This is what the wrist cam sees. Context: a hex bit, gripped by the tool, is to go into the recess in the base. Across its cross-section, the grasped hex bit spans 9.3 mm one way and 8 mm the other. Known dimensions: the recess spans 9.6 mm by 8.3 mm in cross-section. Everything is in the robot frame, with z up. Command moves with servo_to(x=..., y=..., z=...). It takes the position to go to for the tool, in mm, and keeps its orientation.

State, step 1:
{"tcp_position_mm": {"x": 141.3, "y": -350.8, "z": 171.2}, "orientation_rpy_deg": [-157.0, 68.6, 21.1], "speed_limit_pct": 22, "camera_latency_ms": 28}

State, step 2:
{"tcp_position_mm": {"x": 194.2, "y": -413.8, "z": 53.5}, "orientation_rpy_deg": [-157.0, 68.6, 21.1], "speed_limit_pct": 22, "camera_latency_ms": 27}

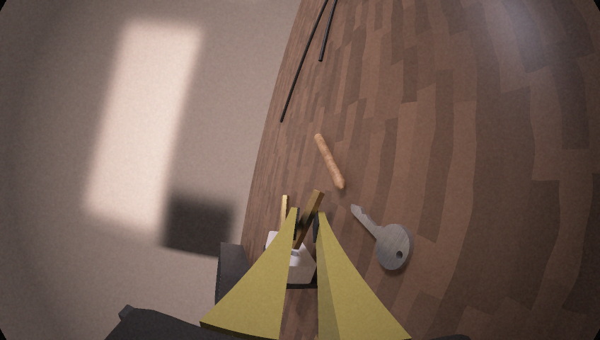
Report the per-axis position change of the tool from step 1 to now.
{"x": 52.9, "y": -63.0, "z": -117.7}
